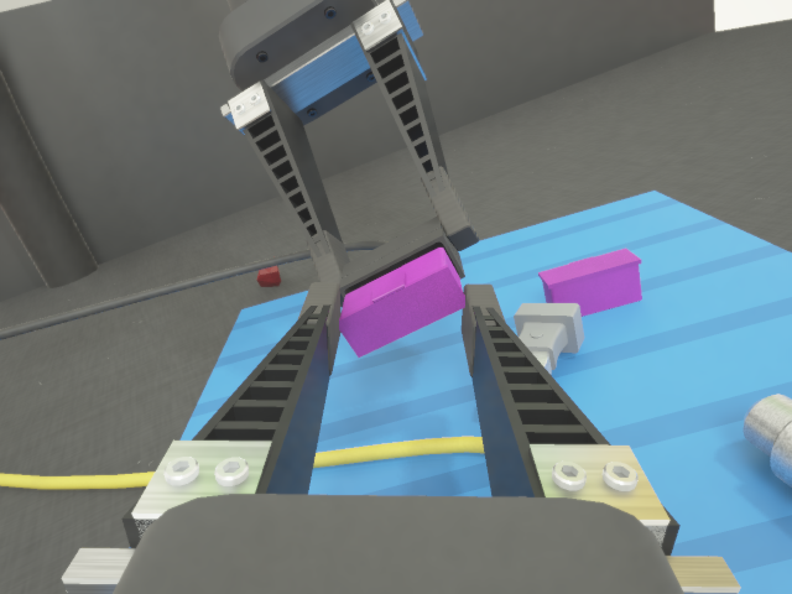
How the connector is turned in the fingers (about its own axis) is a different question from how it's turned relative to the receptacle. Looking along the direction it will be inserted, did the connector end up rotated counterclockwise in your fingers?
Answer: Yes
